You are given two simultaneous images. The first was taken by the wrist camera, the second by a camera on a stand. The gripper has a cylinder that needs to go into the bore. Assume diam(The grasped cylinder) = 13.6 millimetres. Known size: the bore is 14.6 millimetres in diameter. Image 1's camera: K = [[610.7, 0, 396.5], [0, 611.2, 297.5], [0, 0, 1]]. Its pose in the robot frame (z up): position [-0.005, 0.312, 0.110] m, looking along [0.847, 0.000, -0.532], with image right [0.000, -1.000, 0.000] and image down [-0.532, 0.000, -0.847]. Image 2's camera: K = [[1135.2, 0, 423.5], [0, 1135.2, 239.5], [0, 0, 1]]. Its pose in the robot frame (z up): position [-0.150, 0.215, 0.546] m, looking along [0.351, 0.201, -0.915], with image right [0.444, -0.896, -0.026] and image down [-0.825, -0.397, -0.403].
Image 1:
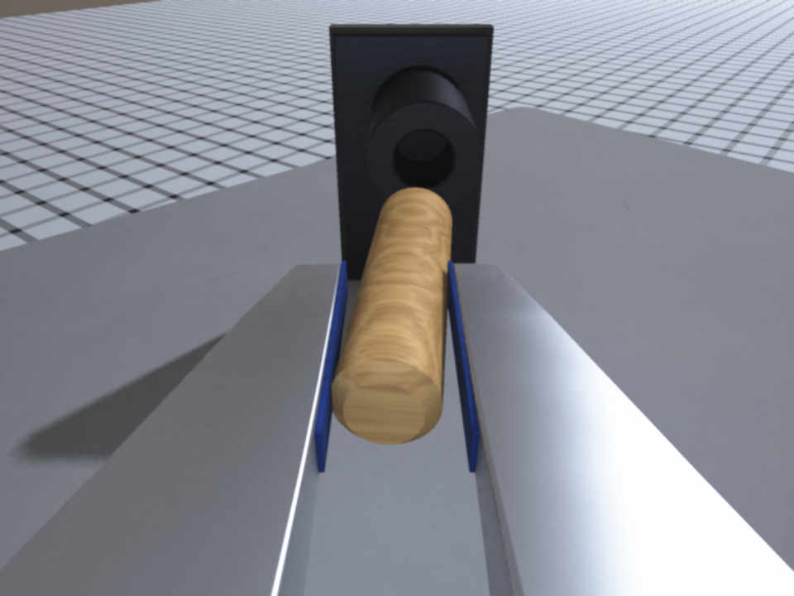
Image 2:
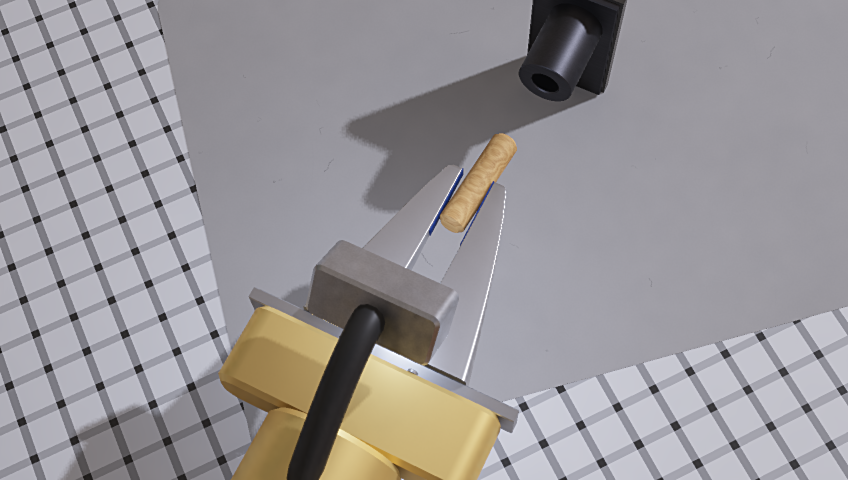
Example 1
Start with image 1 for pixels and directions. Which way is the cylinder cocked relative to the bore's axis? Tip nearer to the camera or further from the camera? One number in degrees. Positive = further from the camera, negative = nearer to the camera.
0

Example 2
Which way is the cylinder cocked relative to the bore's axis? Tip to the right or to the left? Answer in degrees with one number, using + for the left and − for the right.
-6

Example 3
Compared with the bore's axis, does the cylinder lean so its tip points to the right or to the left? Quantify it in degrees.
right, 6 degrees

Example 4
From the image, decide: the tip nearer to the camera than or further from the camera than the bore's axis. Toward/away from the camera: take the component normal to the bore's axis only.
nearer
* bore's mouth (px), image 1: (423, 161)
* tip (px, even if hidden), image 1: (416, 217)
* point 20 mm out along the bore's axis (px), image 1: (427, 192)
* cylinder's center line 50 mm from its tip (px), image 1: (387, 393)
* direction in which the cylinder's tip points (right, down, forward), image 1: [0.10, -0.54, 0.84]
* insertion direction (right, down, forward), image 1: [0.00, -0.53, 0.85]
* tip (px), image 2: (507, 140)
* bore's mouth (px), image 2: (544, 83)
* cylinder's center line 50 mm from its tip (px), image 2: (453, 220)
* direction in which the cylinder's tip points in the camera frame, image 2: [0.53, -0.79, 0.32]
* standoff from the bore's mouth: 38 mm
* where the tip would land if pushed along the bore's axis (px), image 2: (539, 78)
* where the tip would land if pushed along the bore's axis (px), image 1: (412, 150)

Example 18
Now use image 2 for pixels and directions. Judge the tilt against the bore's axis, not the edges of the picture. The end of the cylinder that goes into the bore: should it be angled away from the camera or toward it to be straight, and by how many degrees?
Away from the camera, 2°

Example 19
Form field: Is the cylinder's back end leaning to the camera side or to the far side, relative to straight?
The back end leans 2° to the far side.
